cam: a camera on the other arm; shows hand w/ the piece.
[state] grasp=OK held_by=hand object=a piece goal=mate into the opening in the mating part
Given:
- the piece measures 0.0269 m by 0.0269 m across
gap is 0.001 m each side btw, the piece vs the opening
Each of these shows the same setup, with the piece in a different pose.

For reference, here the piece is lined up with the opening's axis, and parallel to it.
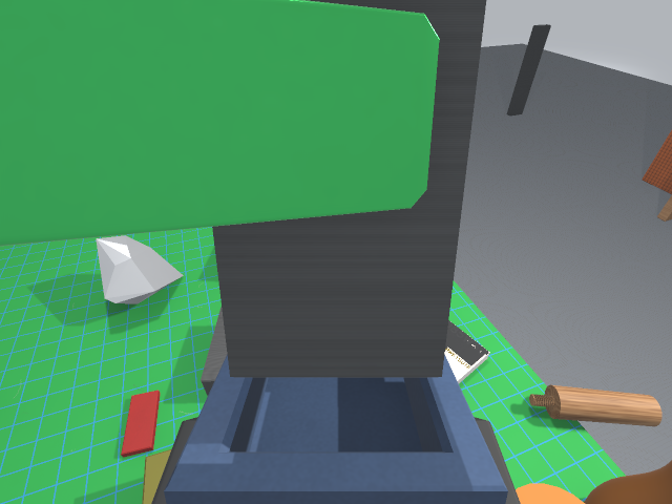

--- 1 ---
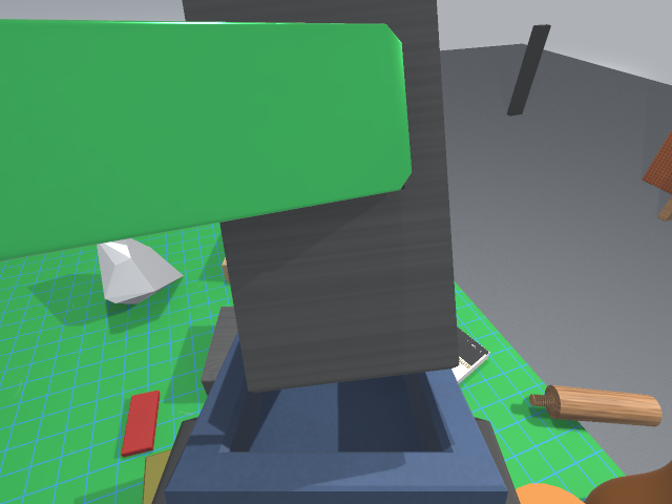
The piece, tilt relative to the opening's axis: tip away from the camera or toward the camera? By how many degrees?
Toward, 10°
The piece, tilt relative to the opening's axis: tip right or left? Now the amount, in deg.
Right, 7°
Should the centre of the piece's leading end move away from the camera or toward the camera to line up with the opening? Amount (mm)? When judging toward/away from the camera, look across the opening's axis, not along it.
Away, 0.5 mm
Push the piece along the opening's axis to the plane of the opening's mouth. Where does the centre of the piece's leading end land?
[347, 378]
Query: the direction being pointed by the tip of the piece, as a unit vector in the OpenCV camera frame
[0.11, 0.98, 0.17]

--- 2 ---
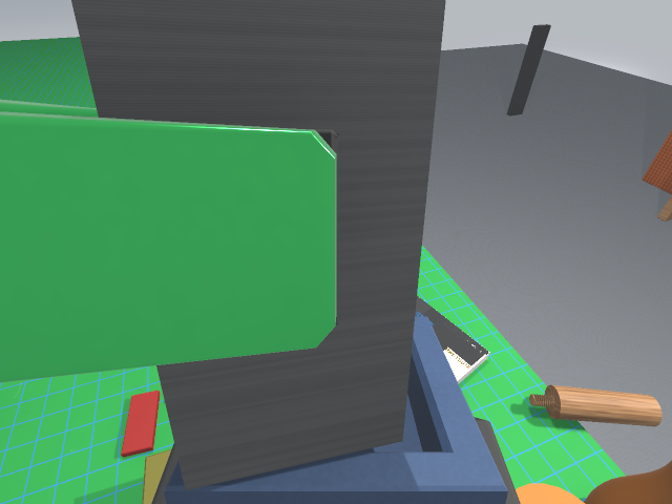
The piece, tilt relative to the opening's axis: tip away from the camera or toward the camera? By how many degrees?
Away, 3°
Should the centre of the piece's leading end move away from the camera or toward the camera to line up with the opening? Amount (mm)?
Away, 4.6 mm
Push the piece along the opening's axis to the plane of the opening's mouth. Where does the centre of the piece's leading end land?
[287, 397]
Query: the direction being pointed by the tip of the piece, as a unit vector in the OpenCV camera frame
[0.00, 0.92, 0.39]

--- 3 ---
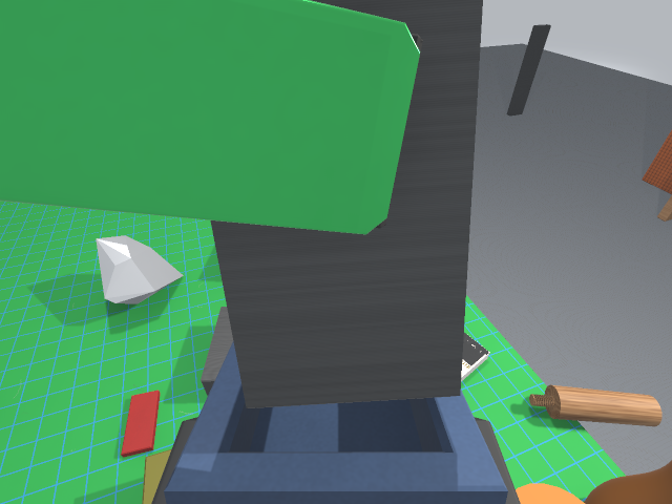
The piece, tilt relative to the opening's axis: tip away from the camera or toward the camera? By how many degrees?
0°
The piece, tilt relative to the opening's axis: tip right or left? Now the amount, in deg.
Right, 4°
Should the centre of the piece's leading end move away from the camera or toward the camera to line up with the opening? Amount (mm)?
Away, 1.4 mm
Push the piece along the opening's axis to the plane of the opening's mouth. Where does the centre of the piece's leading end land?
[348, 381]
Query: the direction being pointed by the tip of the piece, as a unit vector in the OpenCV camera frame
[0.07, 0.94, 0.34]

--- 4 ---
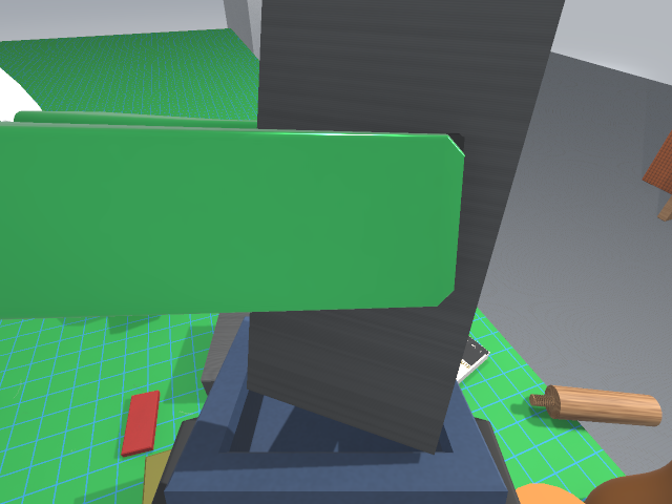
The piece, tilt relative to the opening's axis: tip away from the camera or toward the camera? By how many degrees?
Away, 1°
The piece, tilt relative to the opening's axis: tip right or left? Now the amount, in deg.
Left, 7°
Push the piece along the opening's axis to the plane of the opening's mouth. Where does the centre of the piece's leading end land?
[358, 375]
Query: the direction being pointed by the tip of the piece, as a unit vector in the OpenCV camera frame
[-0.12, 0.93, 0.35]
